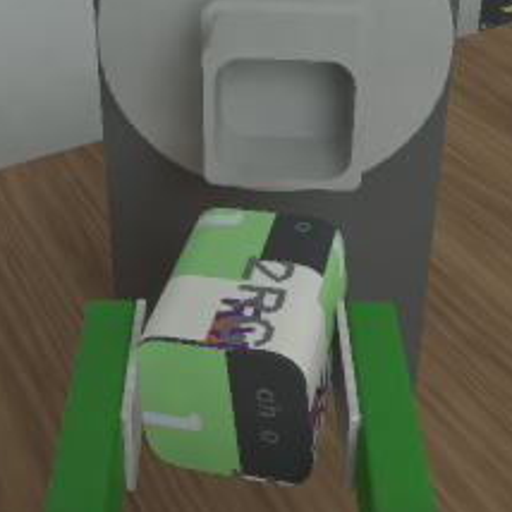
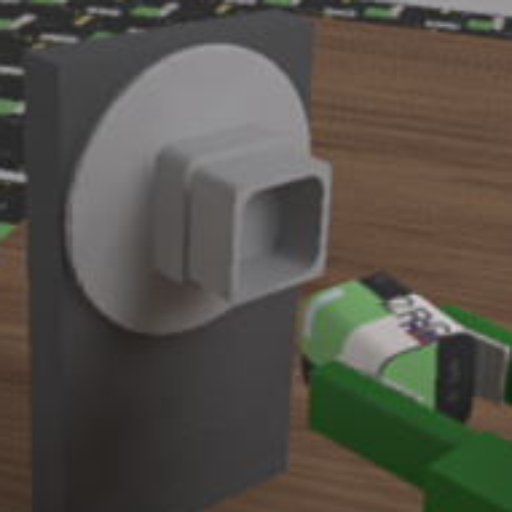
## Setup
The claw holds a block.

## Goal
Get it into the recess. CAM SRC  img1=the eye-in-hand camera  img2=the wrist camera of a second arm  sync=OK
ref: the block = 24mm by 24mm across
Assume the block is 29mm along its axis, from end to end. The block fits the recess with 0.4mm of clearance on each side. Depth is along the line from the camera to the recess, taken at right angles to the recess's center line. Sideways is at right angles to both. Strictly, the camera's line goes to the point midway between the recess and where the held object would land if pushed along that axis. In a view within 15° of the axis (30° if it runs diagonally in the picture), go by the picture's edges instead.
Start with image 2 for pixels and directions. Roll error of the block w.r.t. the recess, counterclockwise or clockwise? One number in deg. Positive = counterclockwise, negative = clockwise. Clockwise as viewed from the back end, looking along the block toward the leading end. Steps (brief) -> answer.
Across its leading end, its midline runs from (301, 345) to (394, 314)
Matched to the recess, that would run from (301, 341) to (393, 318)
So it's rolled about 5° counterclockwise
=> 5
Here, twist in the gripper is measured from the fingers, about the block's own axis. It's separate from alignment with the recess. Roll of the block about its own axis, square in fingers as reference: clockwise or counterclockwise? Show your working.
Across its leading end, its midline runs from (301, 345) to (394, 314)
Square in the fingers, that would run from (301, 341) to (393, 319)
So it's rolled about 6° counterclockwise
=> counterclockwise
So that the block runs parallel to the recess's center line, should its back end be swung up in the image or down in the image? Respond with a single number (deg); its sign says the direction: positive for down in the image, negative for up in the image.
-7
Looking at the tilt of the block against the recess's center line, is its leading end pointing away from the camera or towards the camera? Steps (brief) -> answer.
If it were straight, the block would be seen about 53° from end-on
It's seen about 45° from end-on
Its back end leans 53 - 45 = 8° towards the camera, so its leading end points away from the camera
=> away
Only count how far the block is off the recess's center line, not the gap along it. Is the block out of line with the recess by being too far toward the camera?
No
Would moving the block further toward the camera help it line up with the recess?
Yes
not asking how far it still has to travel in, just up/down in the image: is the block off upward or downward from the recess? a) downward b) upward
a
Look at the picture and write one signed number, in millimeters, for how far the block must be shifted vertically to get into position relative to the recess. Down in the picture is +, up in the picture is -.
-11.9 mm
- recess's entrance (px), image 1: (283, 121)
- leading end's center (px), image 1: (272, 272)
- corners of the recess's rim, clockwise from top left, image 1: (213, 57), (357, 62), (350, 181), (214, 176)
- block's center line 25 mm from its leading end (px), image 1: (230, 391)
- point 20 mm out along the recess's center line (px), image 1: (279, 187)
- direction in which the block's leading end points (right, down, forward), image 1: [0.27, -0.44, 0.86]
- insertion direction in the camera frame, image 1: [0.08, -0.44, 0.90]
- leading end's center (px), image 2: (348, 329)
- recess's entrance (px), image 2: (282, 233)
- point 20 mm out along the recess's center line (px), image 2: (343, 264)
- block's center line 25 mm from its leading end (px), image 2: (415, 385)
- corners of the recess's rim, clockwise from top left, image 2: (242, 194), (325, 171), (318, 269), (237, 297)
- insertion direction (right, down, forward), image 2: [-0.69, -0.31, 0.65]
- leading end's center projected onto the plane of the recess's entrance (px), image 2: (276, 289)
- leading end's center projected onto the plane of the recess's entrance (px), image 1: (277, 185)
